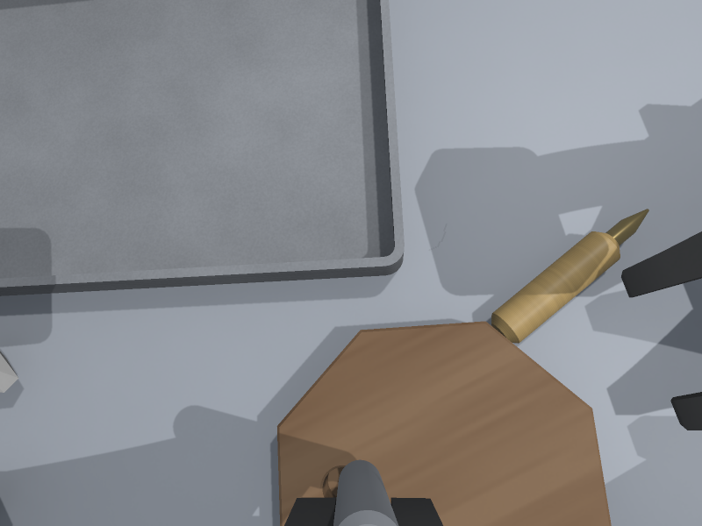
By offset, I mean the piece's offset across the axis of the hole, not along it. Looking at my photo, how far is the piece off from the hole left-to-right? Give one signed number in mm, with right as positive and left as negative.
+5 mm

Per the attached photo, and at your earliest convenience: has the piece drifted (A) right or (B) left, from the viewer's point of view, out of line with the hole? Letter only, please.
A

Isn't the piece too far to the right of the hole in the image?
Yes

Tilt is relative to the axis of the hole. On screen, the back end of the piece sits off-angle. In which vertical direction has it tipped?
Up

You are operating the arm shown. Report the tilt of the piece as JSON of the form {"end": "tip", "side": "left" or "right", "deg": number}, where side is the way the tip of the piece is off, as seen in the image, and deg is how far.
{"end": "tip", "side": "left", "deg": 5}

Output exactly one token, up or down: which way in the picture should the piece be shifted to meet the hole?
down
